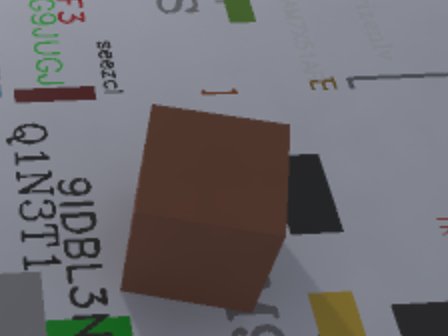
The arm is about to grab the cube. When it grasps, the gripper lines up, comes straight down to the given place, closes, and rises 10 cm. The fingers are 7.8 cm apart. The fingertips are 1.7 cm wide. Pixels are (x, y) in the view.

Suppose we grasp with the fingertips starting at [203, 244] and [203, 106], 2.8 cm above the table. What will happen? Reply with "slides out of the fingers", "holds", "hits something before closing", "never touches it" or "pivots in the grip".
hits something before closing
